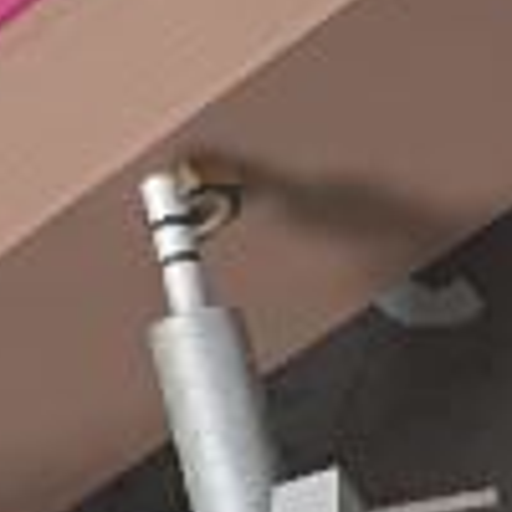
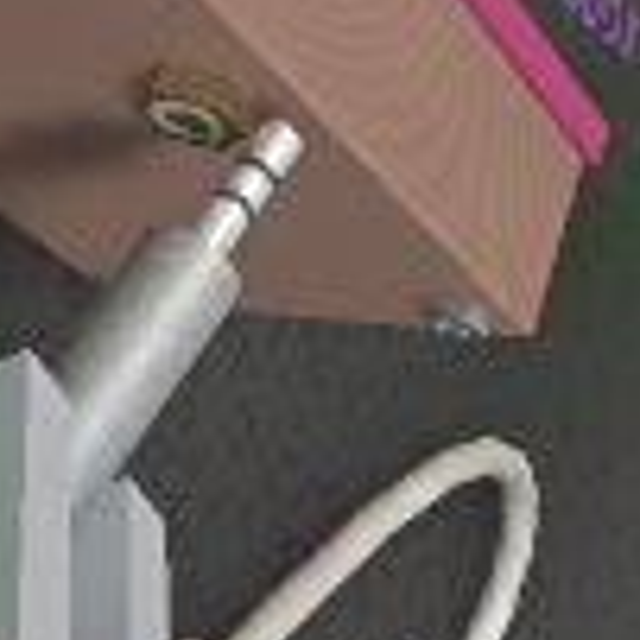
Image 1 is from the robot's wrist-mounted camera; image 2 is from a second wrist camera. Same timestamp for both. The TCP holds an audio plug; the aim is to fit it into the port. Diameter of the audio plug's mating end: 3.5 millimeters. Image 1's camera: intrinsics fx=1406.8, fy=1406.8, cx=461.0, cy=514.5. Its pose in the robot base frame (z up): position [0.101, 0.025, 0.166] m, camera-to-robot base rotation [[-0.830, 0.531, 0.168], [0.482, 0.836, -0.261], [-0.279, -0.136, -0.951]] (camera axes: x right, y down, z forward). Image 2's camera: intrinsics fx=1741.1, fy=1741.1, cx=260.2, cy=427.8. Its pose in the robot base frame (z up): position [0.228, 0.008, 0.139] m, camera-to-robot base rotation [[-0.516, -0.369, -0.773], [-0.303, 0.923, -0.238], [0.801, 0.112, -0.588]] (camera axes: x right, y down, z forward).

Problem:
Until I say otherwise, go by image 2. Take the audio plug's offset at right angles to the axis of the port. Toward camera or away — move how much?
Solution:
5.8 mm away from the camera.
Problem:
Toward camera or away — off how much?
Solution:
5.8 mm toward the camera.
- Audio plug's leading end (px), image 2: (285, 132)
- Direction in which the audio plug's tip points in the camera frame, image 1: [-0.26, -0.96, 0.11]
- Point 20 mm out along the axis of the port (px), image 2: (108, 343)
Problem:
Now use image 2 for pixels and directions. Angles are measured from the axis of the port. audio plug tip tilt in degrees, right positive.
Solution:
15
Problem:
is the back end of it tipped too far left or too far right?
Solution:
left
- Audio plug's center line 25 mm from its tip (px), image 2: (114, 372)
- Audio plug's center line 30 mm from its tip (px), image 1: (240, 495)
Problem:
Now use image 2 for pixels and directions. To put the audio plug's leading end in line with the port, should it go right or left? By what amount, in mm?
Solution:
Left, 7.7 mm
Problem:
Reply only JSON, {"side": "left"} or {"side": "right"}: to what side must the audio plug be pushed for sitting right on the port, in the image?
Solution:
{"side": "left"}
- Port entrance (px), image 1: (199, 214)
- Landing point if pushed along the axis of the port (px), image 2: (287, 127)
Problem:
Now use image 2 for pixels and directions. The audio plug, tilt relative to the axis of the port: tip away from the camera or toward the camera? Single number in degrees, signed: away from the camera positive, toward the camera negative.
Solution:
8
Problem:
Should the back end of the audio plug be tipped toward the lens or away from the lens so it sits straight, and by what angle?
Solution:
Away from the lens, 8°
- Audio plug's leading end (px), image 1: (159, 178)
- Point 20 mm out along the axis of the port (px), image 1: (291, 381)
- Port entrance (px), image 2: (187, 121)
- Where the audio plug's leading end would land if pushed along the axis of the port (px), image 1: (156, 174)
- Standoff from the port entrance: 0.5 mm
